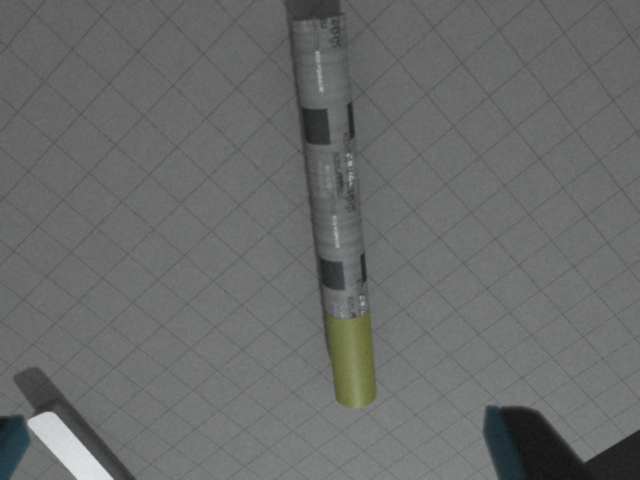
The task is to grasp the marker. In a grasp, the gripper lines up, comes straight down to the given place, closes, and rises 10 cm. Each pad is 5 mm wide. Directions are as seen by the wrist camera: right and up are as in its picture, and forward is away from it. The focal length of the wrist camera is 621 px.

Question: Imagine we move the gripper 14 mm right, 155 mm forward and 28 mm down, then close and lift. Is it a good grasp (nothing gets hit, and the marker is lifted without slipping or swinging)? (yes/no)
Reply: yes

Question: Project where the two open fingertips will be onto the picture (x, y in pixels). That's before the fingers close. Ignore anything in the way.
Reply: [248, 380] and [416, 376]

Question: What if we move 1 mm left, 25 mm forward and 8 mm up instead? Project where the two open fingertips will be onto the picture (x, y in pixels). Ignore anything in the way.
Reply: [85, 344] and [440, 337]

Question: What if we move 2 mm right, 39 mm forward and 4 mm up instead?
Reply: [127, 350] and [444, 343]
